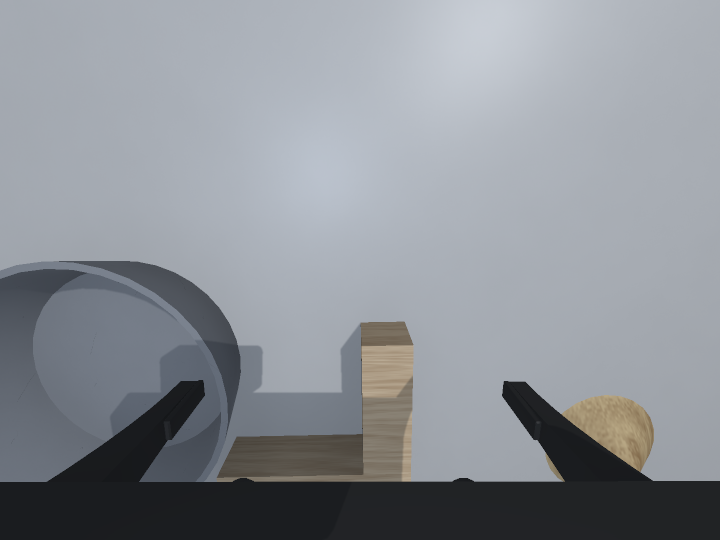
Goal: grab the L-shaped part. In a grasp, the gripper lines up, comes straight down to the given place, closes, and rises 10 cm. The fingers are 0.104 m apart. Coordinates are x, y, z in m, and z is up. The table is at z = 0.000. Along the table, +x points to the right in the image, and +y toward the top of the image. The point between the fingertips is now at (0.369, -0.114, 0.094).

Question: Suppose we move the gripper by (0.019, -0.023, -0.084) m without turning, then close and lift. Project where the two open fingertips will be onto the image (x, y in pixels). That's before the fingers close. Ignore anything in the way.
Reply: (300, 344) and (472, 344)

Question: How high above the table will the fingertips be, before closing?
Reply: 0.010 m

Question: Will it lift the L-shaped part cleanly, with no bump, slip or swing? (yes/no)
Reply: yes

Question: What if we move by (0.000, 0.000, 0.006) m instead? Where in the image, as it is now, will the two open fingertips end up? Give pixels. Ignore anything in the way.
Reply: (196, 397) and (509, 398)

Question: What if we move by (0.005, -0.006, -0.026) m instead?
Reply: (244, 365) and (486, 366)

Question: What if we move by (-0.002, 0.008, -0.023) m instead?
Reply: (222, 339) and (475, 340)

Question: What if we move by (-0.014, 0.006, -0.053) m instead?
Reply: (221, 317) and (431, 318)

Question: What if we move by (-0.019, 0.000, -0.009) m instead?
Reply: (165, 374) and (443, 375)

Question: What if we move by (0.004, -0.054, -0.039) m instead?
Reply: (257, 442) and (467, 442)

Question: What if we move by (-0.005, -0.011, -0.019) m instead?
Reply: (216, 386) and (468, 387)
